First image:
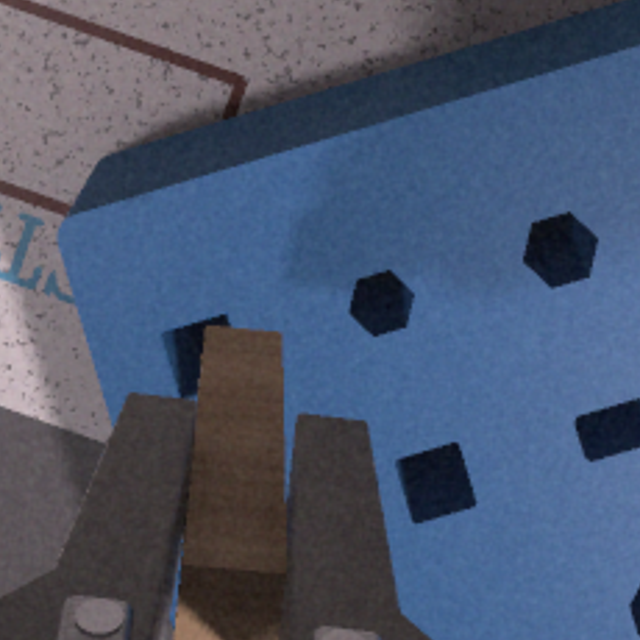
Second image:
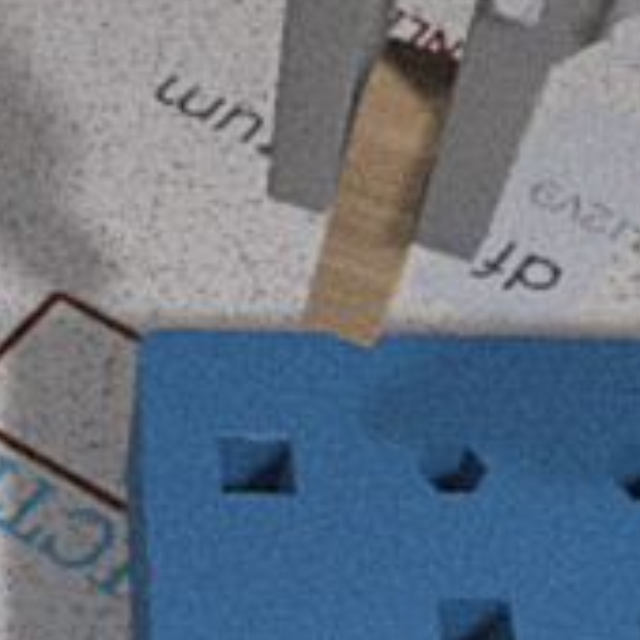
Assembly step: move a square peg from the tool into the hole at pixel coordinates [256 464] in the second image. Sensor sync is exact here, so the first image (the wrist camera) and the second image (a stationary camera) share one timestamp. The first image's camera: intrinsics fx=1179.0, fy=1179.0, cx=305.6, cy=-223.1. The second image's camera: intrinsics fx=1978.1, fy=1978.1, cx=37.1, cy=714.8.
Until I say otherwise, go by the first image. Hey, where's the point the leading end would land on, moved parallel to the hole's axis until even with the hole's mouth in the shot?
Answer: x=250, y=288
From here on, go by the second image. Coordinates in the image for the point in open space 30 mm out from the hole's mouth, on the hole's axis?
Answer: x=281, y=341
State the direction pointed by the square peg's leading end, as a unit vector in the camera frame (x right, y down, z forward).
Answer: [-0.05, 0.46, 0.89]
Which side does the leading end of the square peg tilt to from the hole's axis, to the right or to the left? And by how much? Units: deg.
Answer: 2° left
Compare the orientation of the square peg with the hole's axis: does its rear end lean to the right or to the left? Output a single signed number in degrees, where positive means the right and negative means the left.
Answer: 2
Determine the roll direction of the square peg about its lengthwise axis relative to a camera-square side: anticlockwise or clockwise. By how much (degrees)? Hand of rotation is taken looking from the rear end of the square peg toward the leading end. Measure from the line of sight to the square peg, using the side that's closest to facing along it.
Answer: 6° clockwise
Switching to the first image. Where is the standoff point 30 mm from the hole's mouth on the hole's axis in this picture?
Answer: x=183, y=450
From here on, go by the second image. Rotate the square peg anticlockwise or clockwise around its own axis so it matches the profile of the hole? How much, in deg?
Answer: 23° anticlockwise
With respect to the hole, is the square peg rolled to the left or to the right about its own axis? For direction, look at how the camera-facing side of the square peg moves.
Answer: Left
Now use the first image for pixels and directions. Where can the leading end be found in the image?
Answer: x=239, y=365
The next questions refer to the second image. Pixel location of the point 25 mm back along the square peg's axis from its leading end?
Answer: x=380, y=201
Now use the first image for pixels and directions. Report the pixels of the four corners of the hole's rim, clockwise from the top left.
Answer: x=160, y=333, x=225, y=314, x=245, y=379, x=180, y=399
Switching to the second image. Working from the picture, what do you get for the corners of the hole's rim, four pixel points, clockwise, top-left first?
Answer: x=219, y=435, x=289, y=437, x=295, y=493, x=222, y=491
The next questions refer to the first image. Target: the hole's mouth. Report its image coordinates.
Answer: x=203, y=356
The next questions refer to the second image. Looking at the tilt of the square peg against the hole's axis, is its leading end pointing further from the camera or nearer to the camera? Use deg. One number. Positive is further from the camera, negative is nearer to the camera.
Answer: 5
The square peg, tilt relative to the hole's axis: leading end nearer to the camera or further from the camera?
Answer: Further
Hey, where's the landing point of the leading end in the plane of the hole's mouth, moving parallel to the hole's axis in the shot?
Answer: x=320, y=423
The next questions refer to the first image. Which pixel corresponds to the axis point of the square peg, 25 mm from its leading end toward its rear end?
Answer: x=235, y=471
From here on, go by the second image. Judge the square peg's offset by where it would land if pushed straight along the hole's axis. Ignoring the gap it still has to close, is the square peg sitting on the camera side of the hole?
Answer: No
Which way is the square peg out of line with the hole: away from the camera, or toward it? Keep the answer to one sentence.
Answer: It is out of line away from the camera.
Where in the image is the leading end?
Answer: x=348, y=308
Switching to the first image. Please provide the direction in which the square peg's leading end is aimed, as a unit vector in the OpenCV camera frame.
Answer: [-0.03, -0.08, 1.00]
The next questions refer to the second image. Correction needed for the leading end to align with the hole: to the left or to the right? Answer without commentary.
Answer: Left
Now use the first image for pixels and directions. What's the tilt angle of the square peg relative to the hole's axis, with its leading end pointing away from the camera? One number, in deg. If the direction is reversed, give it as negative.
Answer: -4
